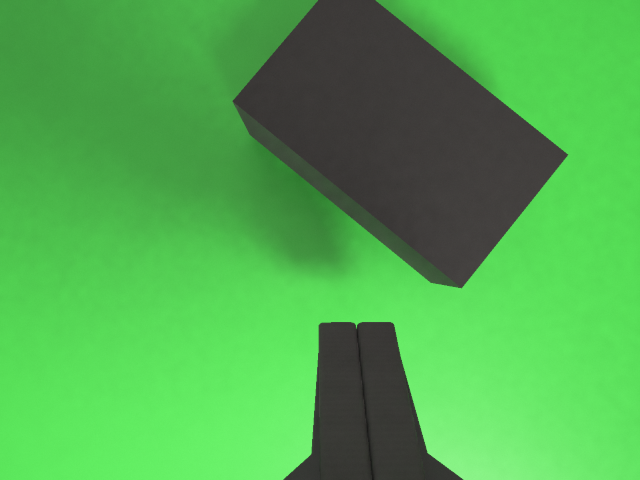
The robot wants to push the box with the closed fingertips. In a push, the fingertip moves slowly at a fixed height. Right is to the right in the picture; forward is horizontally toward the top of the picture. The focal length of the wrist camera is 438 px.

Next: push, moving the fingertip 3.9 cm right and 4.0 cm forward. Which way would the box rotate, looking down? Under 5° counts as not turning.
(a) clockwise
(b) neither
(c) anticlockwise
c

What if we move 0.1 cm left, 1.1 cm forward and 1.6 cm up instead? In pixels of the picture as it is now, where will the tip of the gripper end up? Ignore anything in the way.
(355, 300)

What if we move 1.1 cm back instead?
(355, 383)

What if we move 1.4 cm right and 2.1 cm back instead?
(411, 423)

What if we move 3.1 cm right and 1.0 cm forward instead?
(475, 299)

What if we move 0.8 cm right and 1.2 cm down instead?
(379, 331)

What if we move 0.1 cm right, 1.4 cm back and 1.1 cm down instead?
(355, 382)
